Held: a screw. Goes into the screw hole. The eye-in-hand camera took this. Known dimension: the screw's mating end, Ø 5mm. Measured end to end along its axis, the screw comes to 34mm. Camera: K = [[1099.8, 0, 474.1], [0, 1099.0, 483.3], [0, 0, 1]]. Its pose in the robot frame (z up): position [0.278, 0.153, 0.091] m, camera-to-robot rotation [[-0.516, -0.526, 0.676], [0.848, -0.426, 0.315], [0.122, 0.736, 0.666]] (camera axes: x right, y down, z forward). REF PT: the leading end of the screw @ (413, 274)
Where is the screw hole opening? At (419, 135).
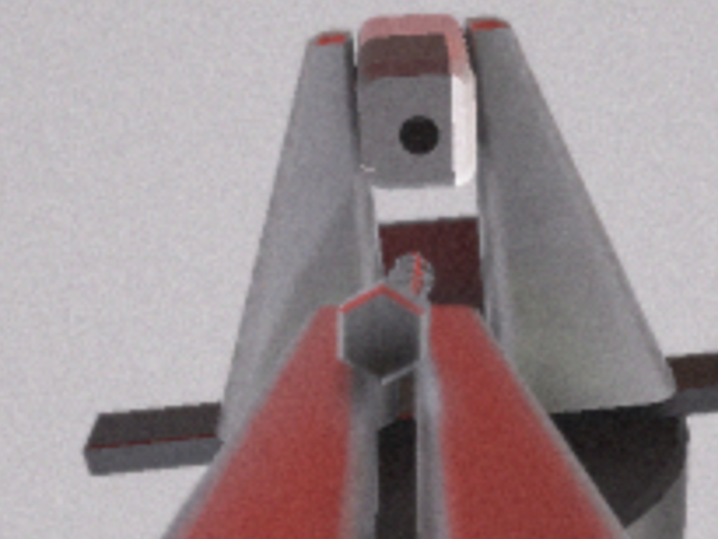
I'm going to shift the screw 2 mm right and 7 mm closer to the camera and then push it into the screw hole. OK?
No. Tilt the screw's back end 5° right and 19° farther from the camera, pivoting on its tip. Then make that move, and push it straight in.

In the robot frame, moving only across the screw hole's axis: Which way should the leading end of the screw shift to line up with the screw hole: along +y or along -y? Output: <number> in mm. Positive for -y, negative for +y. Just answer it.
-3

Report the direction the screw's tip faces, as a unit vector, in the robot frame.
[0.80, 0.47, 0.38]

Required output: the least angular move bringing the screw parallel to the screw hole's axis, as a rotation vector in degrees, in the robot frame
[-8, 17, -3]

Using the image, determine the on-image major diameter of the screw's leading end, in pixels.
42 px

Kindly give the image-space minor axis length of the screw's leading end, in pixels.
40 px

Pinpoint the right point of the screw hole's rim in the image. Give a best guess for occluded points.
(439, 134)

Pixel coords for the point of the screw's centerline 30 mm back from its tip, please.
(386, 327)

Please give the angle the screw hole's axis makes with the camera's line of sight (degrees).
21°

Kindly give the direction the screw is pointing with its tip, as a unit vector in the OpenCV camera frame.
[0.03, -0.34, 0.94]

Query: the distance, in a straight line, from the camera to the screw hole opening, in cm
15.2 cm

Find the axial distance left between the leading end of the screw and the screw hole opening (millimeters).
26 mm

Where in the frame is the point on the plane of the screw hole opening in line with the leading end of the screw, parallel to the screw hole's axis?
(407, 184)
